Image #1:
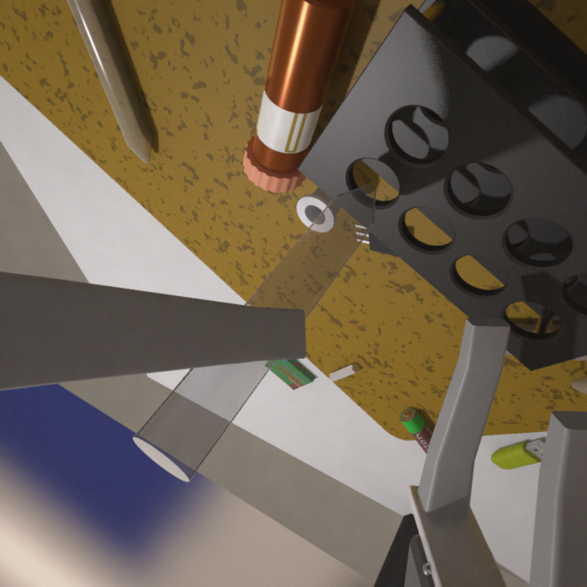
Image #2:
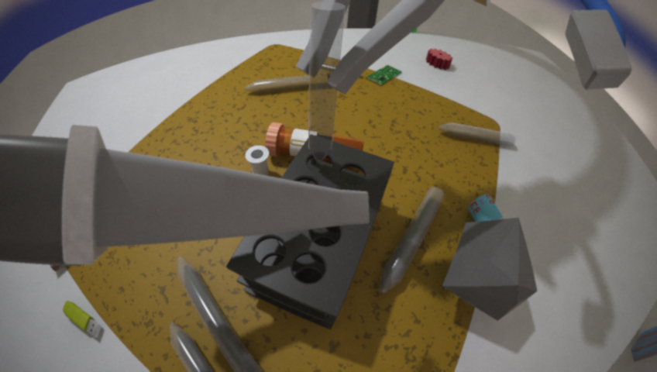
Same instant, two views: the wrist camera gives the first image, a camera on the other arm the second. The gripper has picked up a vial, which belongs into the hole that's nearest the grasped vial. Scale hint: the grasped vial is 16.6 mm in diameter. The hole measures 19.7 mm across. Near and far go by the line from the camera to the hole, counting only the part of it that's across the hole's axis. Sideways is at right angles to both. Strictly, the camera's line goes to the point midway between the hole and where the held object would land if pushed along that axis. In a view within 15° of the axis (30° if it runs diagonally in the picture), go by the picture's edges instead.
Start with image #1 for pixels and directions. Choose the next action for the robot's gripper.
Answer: It's lined up and straight, so guide it straight in.
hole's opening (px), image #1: (372, 184)
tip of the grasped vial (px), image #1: (370, 190)
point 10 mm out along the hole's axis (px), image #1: (359, 200)
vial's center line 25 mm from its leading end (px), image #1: (337, 232)
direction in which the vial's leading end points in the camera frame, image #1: [0.53, -0.67, 0.53]
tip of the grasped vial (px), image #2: (319, 160)
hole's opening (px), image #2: (320, 162)
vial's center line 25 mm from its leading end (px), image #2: (320, 135)
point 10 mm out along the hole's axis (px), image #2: (320, 152)
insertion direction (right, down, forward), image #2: [-0.06, 0.60, 0.80]
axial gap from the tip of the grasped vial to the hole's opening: 2.4 mm
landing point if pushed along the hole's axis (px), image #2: (319, 162)
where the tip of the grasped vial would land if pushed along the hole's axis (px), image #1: (373, 186)
